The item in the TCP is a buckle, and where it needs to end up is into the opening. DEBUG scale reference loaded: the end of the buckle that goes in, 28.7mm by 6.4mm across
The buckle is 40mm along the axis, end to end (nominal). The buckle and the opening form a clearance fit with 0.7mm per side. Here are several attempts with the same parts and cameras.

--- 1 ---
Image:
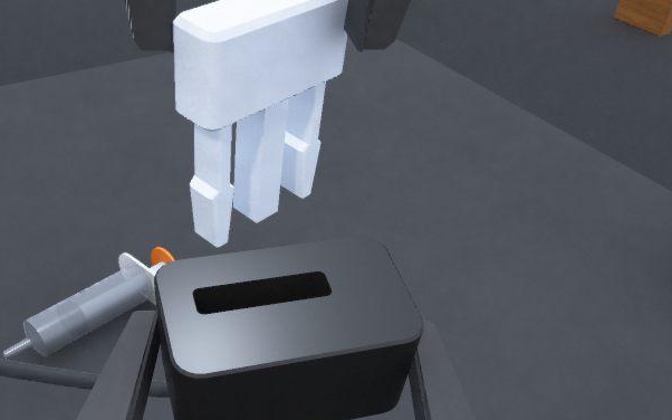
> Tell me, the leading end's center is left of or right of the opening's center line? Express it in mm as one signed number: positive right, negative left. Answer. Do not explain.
-2.6
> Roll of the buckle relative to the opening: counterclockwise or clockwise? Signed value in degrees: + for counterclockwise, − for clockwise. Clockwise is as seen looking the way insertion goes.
32
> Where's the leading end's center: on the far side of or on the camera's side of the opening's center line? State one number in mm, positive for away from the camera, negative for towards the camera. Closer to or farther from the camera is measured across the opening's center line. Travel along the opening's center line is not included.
-0.1
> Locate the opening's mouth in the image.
[263, 292]
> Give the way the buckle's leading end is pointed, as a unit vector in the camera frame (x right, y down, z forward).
[-0.11, 0.68, 0.73]

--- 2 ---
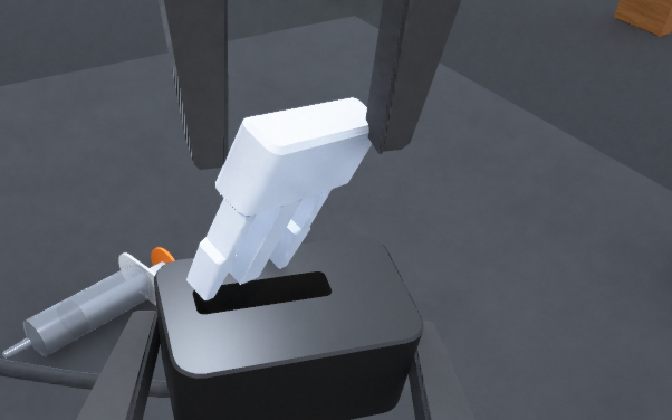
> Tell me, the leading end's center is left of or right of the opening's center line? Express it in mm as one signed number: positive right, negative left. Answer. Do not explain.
-5.4
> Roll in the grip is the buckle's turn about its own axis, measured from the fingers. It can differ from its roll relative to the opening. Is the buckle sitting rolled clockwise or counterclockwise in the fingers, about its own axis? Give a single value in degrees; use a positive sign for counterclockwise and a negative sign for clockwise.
29
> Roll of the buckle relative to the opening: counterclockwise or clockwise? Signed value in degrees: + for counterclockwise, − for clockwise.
30
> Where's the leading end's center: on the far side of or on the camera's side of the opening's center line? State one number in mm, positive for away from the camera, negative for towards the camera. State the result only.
1.7
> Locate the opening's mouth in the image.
[263, 292]
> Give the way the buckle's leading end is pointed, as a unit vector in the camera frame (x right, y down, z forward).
[-0.42, 0.61, 0.67]

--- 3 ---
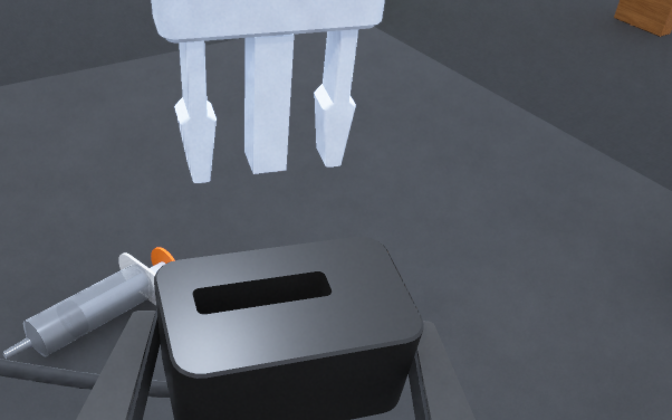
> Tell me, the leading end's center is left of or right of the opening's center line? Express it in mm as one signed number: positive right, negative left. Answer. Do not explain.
-1.3
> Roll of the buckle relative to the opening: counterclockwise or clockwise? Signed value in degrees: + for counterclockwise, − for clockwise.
0
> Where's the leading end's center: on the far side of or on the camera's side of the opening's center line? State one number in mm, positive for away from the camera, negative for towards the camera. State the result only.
-5.3
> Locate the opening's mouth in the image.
[263, 292]
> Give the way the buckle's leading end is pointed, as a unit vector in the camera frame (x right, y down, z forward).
[-0.07, 0.64, 0.76]

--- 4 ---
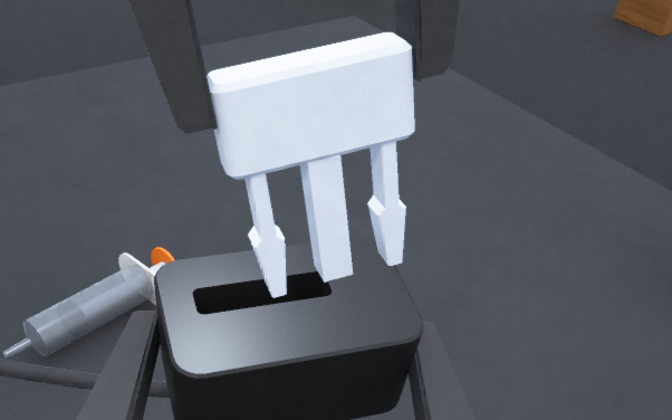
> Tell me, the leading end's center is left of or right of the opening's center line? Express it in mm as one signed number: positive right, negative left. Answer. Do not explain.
13.7
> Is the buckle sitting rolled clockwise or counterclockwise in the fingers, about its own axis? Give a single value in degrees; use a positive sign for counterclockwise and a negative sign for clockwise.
0
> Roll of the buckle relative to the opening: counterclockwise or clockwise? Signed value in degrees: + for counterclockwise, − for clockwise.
0
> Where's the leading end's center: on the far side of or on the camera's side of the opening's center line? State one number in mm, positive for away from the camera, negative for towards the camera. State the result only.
-9.2
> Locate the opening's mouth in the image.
[263, 292]
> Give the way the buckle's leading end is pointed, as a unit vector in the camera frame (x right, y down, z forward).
[0.13, 0.78, 0.61]

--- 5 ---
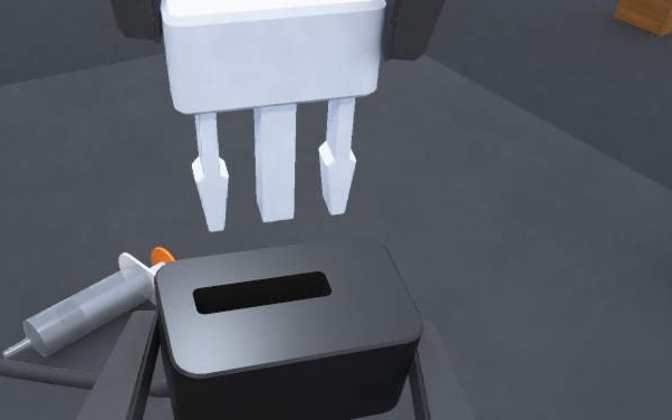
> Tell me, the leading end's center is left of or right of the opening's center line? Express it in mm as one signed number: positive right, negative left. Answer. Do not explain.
1.2
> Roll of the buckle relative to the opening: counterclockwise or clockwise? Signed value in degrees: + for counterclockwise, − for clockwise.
-2
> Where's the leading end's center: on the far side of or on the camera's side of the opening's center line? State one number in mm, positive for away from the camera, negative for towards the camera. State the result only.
-2.6
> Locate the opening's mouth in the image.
[263, 292]
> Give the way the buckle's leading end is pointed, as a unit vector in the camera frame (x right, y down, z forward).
[-0.03, 0.65, 0.76]

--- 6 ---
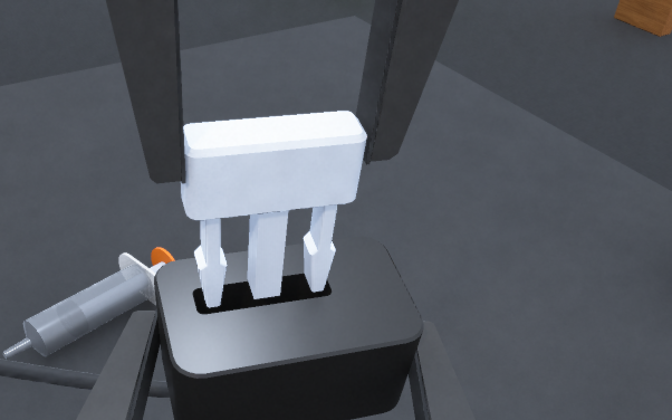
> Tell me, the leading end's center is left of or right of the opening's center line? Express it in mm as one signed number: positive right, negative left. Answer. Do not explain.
0.0
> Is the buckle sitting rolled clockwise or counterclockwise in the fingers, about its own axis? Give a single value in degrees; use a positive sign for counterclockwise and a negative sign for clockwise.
0
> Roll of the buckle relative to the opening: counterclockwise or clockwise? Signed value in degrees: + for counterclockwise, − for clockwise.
0
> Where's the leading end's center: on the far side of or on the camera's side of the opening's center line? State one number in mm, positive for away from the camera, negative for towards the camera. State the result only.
0.0
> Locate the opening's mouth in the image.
[263, 292]
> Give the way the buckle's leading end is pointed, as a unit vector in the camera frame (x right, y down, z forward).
[-0.09, 0.64, 0.76]

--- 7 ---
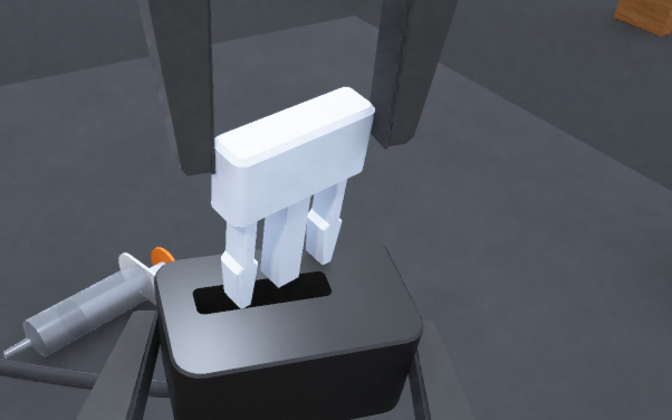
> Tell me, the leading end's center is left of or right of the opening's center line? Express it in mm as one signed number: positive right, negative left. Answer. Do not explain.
3.2
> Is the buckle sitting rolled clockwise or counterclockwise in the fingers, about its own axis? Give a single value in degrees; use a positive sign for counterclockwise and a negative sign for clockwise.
19
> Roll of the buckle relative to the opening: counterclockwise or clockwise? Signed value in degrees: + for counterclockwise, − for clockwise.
24
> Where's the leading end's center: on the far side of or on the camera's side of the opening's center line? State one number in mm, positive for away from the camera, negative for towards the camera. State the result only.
4.7
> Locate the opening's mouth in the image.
[263, 292]
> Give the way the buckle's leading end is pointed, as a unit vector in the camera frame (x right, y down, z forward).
[-0.11, 0.62, 0.78]

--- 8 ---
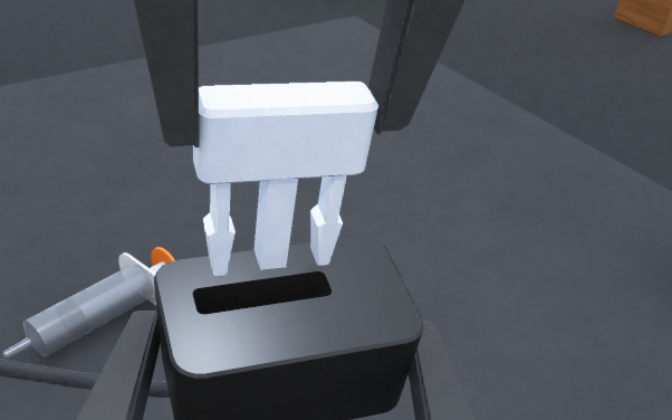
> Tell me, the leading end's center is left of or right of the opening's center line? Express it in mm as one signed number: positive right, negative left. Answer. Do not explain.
0.9
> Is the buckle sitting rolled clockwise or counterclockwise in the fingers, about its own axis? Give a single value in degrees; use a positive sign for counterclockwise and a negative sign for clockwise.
0
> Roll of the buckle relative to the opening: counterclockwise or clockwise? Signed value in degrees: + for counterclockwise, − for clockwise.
-2
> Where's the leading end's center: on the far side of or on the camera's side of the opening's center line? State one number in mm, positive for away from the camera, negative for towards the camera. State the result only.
5.9
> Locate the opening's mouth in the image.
[263, 292]
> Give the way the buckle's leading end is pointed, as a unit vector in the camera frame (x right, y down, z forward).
[-0.12, 0.65, 0.75]
